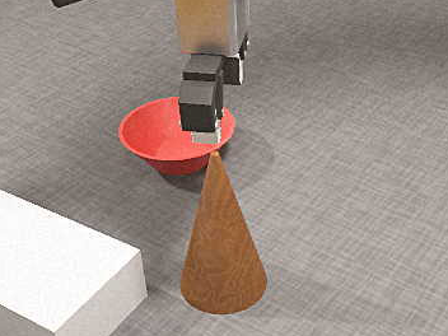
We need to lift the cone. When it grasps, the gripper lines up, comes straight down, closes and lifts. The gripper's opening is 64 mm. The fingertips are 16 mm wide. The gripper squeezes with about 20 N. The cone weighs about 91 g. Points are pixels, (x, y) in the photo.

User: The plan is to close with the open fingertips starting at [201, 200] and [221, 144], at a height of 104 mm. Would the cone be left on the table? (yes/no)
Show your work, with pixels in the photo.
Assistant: Way in: clear.
The fingers overlap it by 16 mm from their tips.
Width at the pads: 12 mm
Once gripped, the pads press on it about 15° from head-on.
Weight: about 91 g
Center of mass: [221, 250], 0 mm horizontally from the middle of where it's gripped
The pads can hold that.
Answer: no
